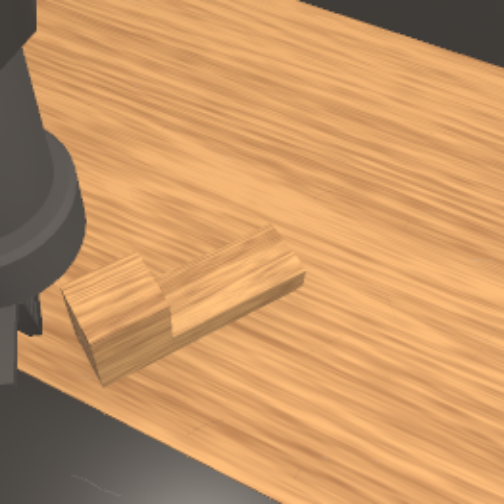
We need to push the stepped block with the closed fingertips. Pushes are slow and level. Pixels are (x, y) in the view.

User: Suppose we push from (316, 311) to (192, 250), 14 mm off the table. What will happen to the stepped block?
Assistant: It slides, and turns counterclockwise by about 40° (seen from above).
